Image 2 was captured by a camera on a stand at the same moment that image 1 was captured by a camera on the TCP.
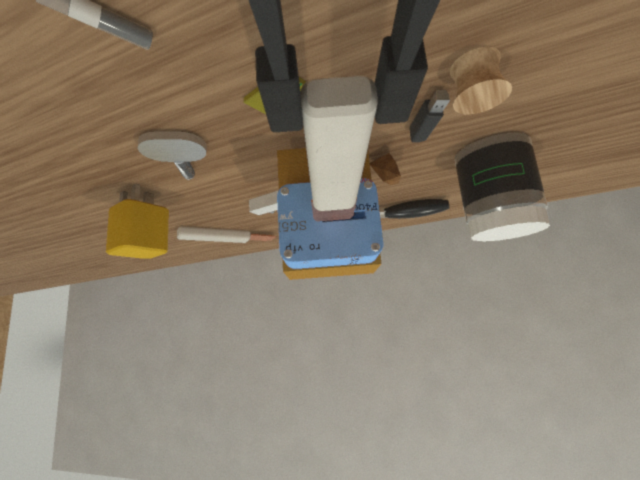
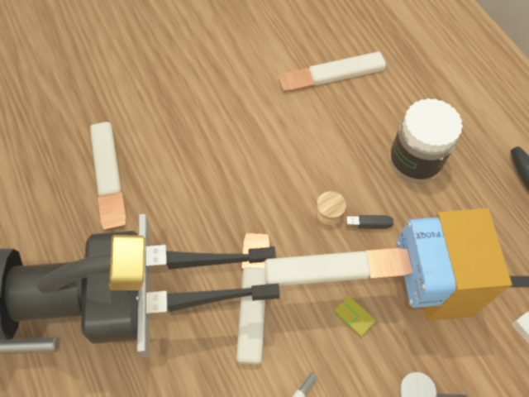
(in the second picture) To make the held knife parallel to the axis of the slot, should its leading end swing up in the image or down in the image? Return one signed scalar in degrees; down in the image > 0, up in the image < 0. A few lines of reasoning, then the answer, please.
Leading end at (410, 261)
50 mm back along its center line: (352, 265)
If it were straight, that would be at (352, 265)
The difference has a component of 0.0 px up in the image
At about 1.18 px/mm, that's 0.0 / 1.18 = 0.0 mm
Its rear end leans asin(0.0 / 50) = 0° that way
Answer: 0

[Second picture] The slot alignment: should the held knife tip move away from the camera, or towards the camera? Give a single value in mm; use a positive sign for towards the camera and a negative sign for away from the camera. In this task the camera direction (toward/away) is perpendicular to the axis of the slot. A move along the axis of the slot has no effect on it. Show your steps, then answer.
The second picture: leading end at (410, 261), slot at (407, 254)
The first picture: leading end at (333, 219), slot at (344, 216)
Let g be the gap along the axis, d the offset away from the second picture's camera, and s the offset downward in the second picture
s ≈ 6.2 mm
In the second picture it looks -1.0 mm out along the axis: 0.96 g + 0.29 d = -1.0
In the first picture it looks -3.1 mm out along the axis: 0.31 g + 0.94 d + 0.11 s = -3.1
Solving: g = 0.2 mm, d = -4.1 mm
Answer: -4.1

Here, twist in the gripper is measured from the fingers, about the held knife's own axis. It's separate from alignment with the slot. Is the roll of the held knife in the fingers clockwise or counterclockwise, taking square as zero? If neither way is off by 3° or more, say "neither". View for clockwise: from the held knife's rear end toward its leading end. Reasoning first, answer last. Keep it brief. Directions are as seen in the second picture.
Across its leading end, its midline runs from (407, 249) to (412, 272)
Square in the fingers, that would run from (407, 249) to (412, 272)
So it's rolled about 0°
Answer: neither
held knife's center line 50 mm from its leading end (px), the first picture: (334, 189)
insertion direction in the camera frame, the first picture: [0.02, 0.24, 0.97]
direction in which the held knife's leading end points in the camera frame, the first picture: [0.02, 0.24, 0.97]
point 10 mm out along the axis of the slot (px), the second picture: (396, 254)
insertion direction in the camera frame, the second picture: [1.00, -0.08, 0.05]
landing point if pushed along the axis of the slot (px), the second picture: (410, 261)
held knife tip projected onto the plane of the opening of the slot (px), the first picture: (333, 219)

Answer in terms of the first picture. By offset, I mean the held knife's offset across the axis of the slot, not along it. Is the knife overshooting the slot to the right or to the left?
left

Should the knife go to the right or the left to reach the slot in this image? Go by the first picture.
The right
